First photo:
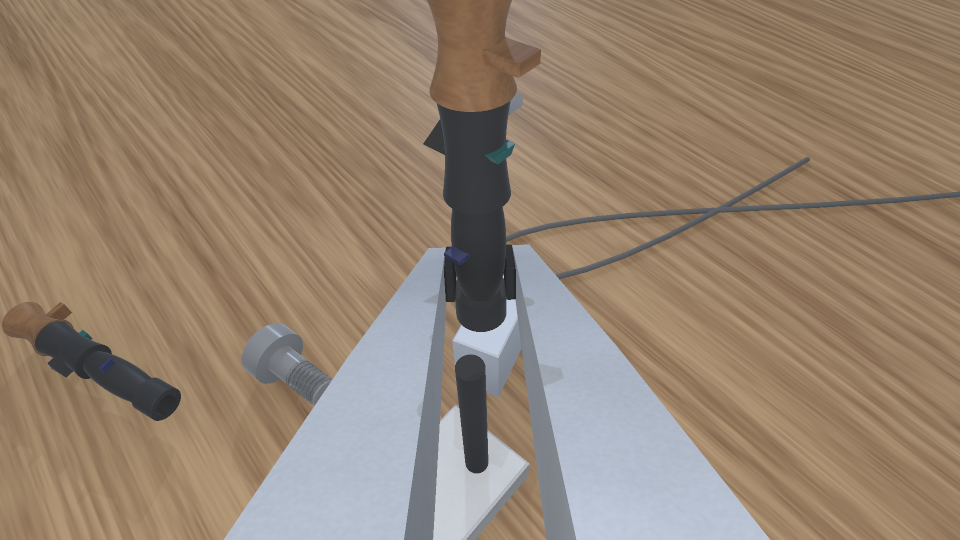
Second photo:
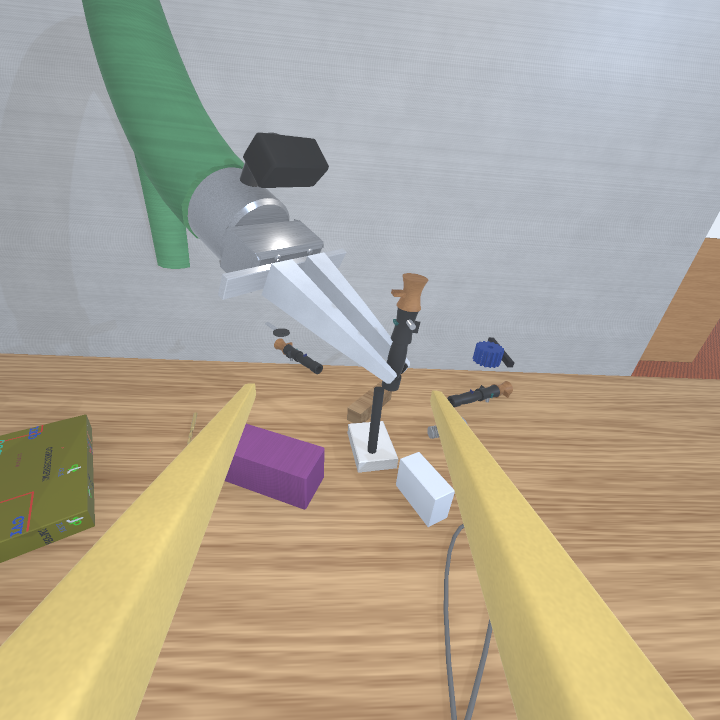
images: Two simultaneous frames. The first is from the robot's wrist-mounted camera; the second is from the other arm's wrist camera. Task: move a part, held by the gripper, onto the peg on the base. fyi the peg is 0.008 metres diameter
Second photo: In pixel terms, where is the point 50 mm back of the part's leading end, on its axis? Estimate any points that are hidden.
(404,326)

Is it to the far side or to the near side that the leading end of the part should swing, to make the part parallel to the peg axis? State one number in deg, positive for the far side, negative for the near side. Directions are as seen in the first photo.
5

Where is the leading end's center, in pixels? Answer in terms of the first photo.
(481,312)

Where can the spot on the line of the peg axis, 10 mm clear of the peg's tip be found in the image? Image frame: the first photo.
(468,347)

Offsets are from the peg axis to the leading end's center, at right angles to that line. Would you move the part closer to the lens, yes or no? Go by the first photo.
Yes

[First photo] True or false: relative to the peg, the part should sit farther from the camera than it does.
False

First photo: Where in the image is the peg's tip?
(470,367)

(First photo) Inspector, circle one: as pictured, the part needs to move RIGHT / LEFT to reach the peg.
Left

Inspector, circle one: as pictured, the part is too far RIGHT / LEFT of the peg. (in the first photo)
Right

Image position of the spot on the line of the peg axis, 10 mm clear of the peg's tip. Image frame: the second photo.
(380,378)

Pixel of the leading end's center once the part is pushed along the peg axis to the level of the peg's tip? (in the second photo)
(388,396)

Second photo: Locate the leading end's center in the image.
(390,386)

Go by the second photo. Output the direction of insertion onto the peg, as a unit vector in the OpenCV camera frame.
[-0.07, 0.87, 0.49]

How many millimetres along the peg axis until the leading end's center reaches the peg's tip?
9 mm

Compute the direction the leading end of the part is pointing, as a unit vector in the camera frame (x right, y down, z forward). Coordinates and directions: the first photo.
[0.03, 0.70, 0.72]

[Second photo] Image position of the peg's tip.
(379,389)

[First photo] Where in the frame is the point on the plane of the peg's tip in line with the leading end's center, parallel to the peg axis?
(482,332)

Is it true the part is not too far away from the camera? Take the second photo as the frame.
Yes

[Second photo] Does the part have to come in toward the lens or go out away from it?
out

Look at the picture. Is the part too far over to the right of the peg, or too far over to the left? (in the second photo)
right
